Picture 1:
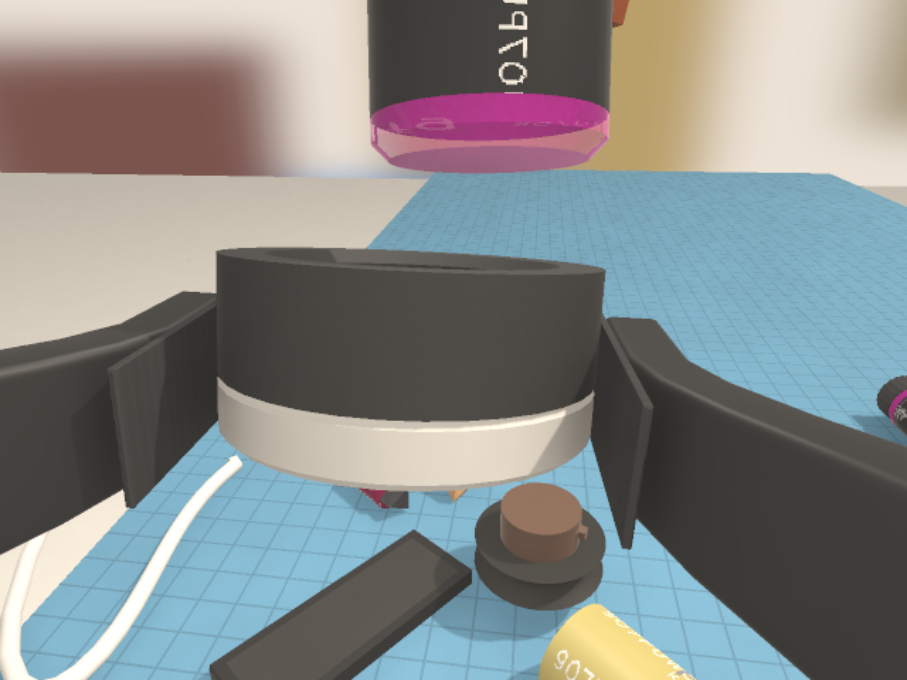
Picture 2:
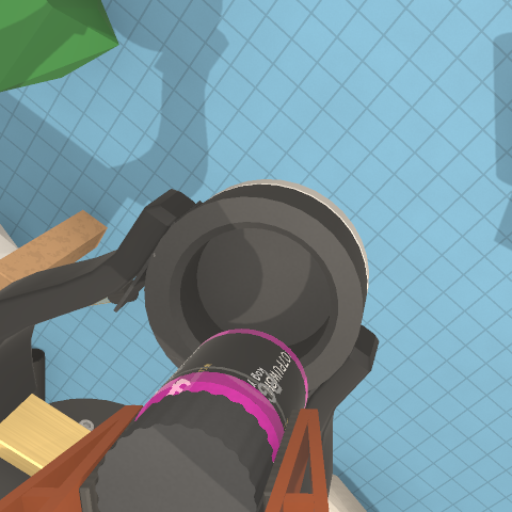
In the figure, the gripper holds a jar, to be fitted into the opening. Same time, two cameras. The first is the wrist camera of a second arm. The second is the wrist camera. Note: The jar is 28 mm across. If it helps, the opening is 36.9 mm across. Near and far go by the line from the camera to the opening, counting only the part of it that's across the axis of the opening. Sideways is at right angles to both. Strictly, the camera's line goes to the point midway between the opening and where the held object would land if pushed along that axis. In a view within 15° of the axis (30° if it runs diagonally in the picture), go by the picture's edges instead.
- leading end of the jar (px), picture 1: (488, 161)
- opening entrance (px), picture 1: (413, 258)
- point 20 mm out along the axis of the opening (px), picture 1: (419, 110)
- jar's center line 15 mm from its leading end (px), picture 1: (488, 29)
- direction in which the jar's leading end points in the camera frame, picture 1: [0.01, 0.99, 0.14]
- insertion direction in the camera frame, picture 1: [-0.05, 0.98, 0.17]
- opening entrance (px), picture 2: (253, 304)
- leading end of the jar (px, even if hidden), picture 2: (248, 383)
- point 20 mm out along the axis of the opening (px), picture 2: (231, 338)
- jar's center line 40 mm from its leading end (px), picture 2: (183, 485)
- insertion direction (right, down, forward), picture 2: [0.01, -0.27, 0.96]
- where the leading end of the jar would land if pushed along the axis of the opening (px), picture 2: (261, 359)
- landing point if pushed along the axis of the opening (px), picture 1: (481, 266)
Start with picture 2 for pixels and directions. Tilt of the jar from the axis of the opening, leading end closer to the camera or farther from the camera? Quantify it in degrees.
farther, 2 degrees
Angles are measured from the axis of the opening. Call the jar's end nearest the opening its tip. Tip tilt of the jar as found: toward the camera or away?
As found, the tip is tilted 2° away from the camera.
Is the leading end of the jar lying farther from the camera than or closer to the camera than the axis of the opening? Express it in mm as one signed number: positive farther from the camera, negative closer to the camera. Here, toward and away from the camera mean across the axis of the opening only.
+12
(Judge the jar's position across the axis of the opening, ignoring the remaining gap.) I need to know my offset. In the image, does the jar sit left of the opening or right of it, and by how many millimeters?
Right of it, 8 mm
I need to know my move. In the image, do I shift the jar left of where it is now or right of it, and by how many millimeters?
Left of it, 8 mm
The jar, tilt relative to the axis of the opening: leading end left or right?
right
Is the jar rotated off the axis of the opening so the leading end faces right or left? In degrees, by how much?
right, 3 degrees
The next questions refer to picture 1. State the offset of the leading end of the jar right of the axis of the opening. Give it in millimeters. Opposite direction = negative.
+9
